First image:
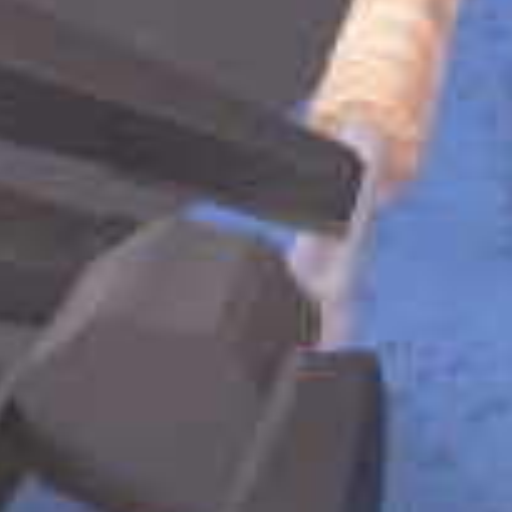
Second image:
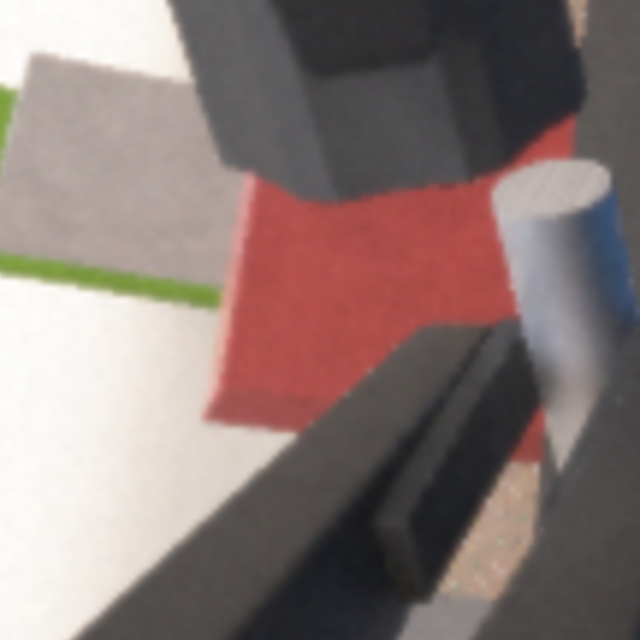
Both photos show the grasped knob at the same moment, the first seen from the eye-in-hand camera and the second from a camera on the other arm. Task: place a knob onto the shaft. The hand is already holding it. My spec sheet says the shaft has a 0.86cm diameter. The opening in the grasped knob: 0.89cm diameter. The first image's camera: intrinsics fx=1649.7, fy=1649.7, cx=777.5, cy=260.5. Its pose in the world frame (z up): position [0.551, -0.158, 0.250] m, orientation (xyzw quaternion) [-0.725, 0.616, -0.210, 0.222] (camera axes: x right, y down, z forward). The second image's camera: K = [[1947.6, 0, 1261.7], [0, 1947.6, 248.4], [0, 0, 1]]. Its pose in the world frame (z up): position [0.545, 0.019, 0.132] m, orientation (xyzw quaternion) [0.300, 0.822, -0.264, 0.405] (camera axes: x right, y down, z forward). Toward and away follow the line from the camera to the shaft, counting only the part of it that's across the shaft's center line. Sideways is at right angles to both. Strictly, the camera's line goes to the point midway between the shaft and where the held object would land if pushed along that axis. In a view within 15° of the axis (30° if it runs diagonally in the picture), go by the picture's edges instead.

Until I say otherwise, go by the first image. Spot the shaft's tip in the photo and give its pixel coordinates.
(309, 323)
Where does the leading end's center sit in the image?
(202, 317)
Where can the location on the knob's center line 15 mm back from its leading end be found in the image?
(163, 398)
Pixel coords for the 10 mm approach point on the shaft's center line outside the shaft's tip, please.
(294, 372)
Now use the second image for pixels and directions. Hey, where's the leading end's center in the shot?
(407, 113)
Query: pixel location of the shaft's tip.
(552, 187)
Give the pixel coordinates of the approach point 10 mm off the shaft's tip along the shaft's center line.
(525, 66)
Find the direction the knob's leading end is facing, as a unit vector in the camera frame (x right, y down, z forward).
[-0.01, 0.83, 0.55]
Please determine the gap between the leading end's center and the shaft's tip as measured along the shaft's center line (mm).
12 mm
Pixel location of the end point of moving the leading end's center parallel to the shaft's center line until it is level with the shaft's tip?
(446, 259)
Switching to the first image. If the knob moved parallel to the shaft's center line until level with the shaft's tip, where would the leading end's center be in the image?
(225, 263)
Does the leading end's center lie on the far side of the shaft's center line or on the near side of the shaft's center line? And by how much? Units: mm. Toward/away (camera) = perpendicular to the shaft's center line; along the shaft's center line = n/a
near side, 4 mm
